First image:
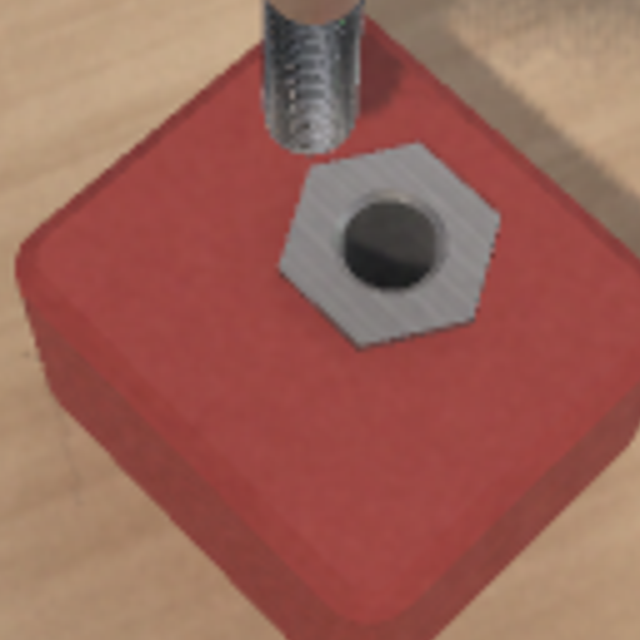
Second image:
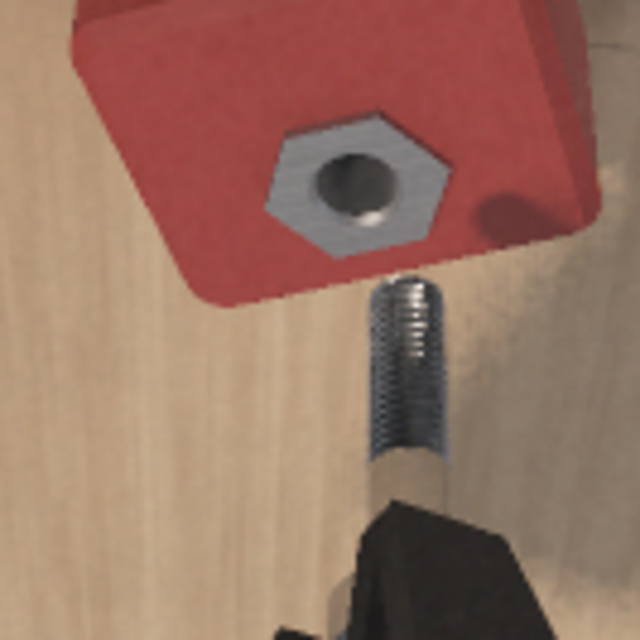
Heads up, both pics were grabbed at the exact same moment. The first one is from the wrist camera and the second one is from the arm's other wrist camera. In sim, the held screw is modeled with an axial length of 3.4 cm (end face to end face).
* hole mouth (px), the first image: (390, 241)
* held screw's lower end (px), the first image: (309, 115)
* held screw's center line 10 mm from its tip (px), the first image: (311, 41)
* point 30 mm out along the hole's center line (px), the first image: (410, 41)
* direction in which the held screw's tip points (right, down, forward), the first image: [-0.01, 0.45, 0.89]
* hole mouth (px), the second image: (356, 190)
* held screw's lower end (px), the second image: (406, 299)
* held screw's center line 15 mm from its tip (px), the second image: (408, 448)
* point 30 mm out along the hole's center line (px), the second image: (354, 464)
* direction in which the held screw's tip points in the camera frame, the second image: [0.00, -0.78, 0.62]
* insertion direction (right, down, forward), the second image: [0.00, -0.78, 0.63]
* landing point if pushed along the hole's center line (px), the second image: (404, 150)
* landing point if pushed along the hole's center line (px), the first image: (308, 222)
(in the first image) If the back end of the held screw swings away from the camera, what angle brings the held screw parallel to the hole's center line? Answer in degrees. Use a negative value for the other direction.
-0.3
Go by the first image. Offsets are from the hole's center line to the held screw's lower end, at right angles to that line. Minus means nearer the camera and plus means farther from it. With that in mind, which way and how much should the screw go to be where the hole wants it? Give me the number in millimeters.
-1 mm
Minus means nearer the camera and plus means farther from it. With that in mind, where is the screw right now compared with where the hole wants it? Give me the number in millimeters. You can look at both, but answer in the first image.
+1 mm
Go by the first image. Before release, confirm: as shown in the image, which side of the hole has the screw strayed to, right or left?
Left
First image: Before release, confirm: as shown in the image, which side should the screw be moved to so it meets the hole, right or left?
Right
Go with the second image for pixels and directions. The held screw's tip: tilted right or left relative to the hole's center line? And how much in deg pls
left, 0.1 deg
